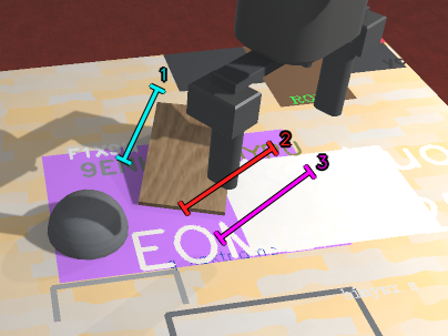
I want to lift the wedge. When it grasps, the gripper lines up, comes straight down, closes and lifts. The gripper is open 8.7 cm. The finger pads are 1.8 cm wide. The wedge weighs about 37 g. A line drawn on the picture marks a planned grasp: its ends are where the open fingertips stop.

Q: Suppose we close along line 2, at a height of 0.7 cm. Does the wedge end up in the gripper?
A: No.
